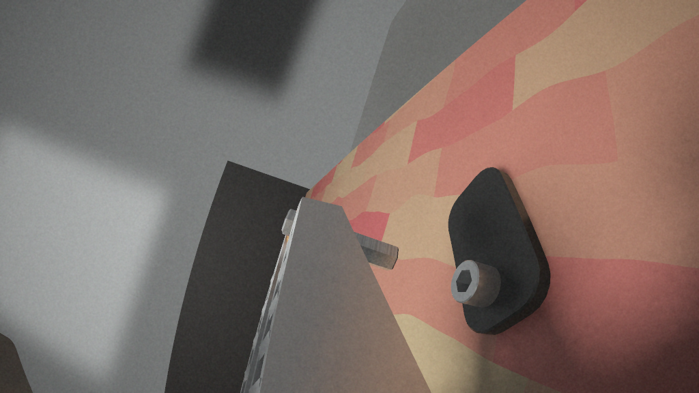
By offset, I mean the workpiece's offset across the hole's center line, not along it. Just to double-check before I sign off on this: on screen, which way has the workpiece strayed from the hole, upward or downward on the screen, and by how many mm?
Upward, 0.7 mm

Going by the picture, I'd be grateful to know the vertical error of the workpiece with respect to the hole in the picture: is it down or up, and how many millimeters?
Up, 0.7 mm

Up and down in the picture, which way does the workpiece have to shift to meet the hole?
Down

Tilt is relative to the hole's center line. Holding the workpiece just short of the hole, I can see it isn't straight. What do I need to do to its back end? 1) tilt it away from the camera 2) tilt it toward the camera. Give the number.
2

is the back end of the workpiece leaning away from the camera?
yes

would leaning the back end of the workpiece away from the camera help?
no

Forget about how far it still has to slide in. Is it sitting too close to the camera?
Yes

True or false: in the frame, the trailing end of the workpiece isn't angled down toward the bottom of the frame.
True
